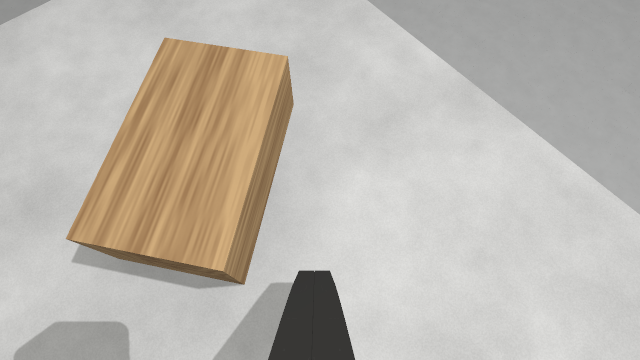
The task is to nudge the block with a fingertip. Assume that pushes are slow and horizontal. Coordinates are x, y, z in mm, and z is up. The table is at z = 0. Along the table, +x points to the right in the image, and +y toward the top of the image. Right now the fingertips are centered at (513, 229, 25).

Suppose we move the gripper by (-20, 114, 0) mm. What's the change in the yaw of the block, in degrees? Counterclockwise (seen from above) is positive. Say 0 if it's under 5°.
12

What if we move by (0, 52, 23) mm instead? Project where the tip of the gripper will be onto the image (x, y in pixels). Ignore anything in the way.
(314, 138)

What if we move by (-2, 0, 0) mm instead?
(310, 276)

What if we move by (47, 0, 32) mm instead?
(456, 261)

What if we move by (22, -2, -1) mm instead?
(368, 280)
